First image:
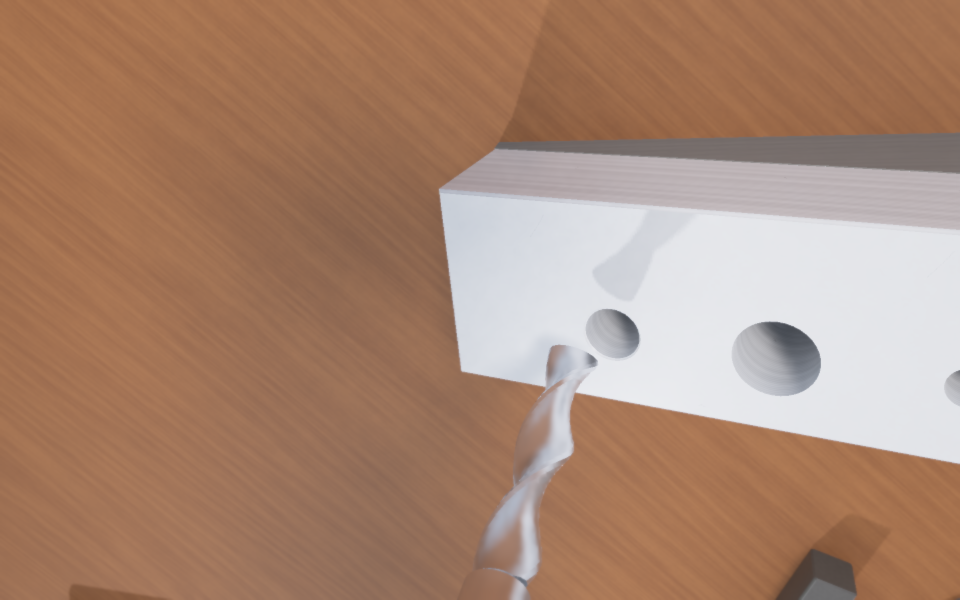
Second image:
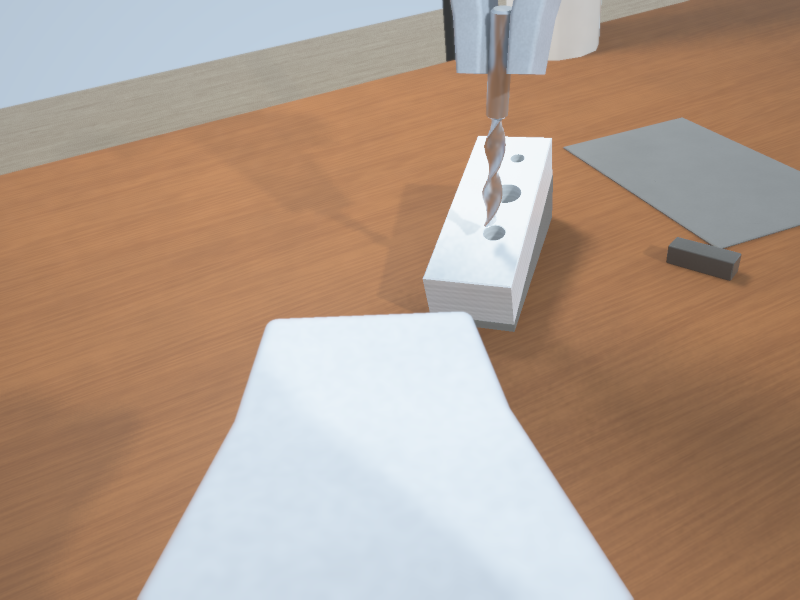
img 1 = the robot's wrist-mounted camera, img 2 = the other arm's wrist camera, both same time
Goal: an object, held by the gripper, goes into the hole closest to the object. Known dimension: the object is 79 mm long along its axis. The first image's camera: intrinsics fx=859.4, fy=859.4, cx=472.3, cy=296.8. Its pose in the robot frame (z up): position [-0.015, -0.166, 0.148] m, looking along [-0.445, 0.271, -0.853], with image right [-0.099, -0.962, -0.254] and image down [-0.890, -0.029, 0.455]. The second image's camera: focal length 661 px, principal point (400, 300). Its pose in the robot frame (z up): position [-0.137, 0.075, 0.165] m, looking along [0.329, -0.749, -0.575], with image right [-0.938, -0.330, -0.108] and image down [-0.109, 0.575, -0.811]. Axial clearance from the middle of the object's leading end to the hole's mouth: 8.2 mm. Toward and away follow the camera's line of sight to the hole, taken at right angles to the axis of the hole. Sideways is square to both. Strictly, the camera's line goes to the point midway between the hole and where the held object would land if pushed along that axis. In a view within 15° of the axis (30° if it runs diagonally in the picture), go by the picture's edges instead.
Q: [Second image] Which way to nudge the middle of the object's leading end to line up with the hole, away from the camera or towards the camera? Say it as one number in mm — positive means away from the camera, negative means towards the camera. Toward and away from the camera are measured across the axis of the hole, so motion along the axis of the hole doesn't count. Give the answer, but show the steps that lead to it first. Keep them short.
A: The second image: leading end at (490, 222), hole at (494, 232)
The first image: leading end at (573, 356), hole at (611, 334)
Let g be the gap along the axis, d the offset away from the second image's camera, and s the offset to the right in the second image
s ≈ -1.0 mm
In the second image it looks 4.1 mm out along the axis: 0.74 g + 0.67 d = 4.1
In the first image it looks 5.9 mm out along the axis: 0.57 g - 0.6 d + 0.56 s = 5.9
Solving: g = 8.2 mm, d = -3.0 mm
Final answer: +3.0
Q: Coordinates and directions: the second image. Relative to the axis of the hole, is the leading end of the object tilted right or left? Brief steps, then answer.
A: Leading end at (490, 222)
50 mm back along its center line: (497, 97)
If it were straight, that would be at (478, 108)
The difference has a component of 20.2 px right
At about 3.01 px/mm, that's 20.2 / 3.01 = 6.7 mm
Its back end leans asin(6.7 / 50) = 8° that way, so its leading end points left
Final answer: left
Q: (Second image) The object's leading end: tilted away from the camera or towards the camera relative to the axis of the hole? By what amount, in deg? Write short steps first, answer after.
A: If it were straight, the object would be seen about 49° from end-on
It's seen about 57° from end-on
Its back end leans 57 - 49 = 8° away from the camera, so its leading end points towards the camera
Final answer: 8° towards
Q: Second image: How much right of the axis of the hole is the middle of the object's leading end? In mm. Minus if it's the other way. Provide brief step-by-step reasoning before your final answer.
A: Leading end at (490, 222), hole at (494, 232)
Gap along the axis ≈ 8.2 mm
Pushed straight in, it lands at (492, 237)
Its miss has a component of 2.6 px left
Scale that way ≈ 2.54 px/mm
Offset = 2.6 / 2.54 = 1.0 mm
Final answer: -1.0
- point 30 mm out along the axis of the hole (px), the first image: (535, 444)
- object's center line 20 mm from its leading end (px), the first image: (544, 445)
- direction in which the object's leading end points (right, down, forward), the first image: [0.29, -0.53, 0.80]
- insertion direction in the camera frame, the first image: [0.45, -0.44, 0.78]
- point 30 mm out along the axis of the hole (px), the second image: (488, 171)
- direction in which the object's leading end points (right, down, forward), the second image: [0.04, 0.77, 0.63]
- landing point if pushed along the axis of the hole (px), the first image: (592, 330)
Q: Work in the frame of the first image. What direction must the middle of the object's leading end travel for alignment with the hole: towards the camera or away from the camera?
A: towards
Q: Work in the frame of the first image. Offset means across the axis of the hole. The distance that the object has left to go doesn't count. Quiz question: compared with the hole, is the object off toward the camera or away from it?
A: Away from it
